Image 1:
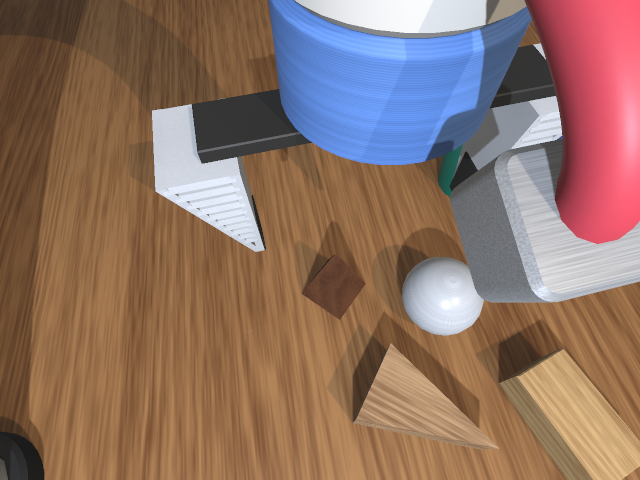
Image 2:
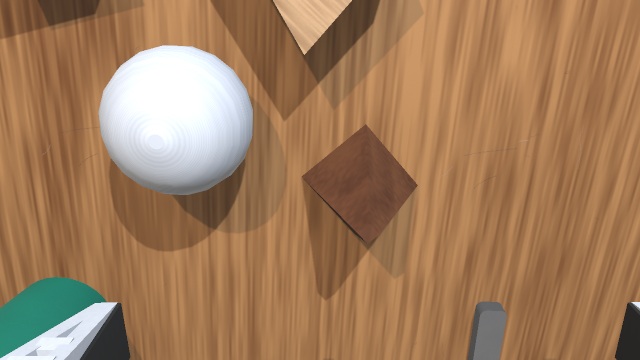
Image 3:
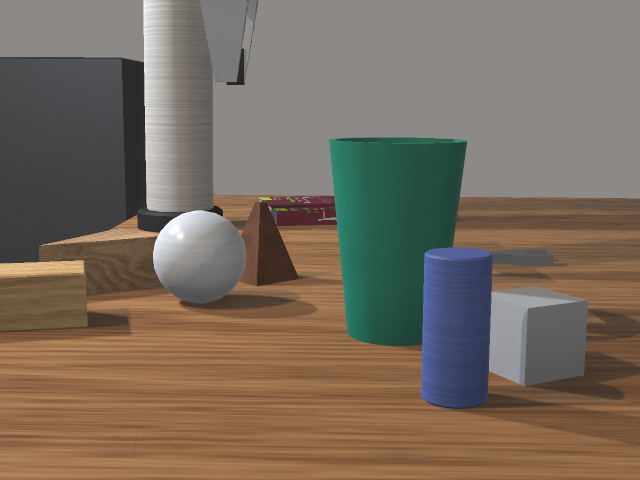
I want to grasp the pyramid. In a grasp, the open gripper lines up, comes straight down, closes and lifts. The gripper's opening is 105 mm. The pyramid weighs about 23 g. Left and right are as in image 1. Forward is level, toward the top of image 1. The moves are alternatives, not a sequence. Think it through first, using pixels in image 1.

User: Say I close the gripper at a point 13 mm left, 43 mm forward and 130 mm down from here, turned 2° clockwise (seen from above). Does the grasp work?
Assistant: Open fingertips: [273, 268] and [389, 244]
Their height above the table: 15 mm
Way in: clear.
The fingers overlap it by 12 mm from their tips.
They meet a corner or a slope.
That's too steep for friction to hold.
Answer: No

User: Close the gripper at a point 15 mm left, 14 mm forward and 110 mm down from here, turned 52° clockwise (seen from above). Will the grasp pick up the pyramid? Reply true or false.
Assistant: Open fingertips: [280, 241] and [385, 316]
Their height above the table: 36 mm
Way in: clear.
The fingers overlap it by 22 mm from their tips.
Width at the pads: 19 mm
Once gripped, the pads press on it about 15° from head-on.
Weight: about 23 g
Center of mass: [334, 280], 5 mm horizontally from the middle of where it's gripped
The pads can hold that.
Answer: true
